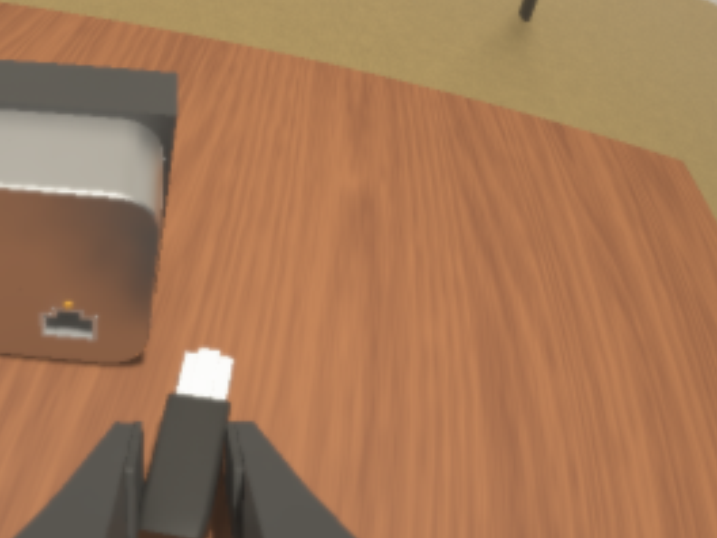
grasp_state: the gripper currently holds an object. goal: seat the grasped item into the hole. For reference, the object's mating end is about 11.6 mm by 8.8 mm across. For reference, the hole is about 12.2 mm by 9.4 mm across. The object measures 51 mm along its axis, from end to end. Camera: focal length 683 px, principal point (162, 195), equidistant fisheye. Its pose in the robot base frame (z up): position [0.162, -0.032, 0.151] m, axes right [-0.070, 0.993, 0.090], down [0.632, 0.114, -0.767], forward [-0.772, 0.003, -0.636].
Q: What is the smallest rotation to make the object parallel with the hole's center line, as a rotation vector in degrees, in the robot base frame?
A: [0, 0, 11]
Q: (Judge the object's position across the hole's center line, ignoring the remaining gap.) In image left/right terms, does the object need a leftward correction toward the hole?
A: Yes
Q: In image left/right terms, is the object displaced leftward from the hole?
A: No
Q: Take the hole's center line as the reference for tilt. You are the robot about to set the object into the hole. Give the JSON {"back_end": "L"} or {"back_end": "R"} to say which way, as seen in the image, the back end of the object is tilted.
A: {"back_end": "L"}
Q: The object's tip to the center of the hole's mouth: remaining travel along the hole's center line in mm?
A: 5 mm
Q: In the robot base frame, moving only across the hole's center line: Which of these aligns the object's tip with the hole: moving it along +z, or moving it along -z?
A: +z
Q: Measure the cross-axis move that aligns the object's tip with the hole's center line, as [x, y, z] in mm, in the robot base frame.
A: [1.9, -35.9, 4.5]
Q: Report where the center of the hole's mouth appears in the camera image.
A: (68, 326)
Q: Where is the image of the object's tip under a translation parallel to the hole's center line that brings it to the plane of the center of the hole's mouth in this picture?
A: (208, 348)
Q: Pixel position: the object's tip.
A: (209, 362)
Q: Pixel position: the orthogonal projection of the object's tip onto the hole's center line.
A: (66, 341)
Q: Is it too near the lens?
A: No
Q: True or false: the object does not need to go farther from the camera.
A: True
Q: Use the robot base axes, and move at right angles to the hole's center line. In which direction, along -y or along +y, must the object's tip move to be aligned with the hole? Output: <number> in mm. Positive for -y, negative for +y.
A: 36
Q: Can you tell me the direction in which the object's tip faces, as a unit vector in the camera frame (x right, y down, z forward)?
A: [0.21, -0.61, 0.76]
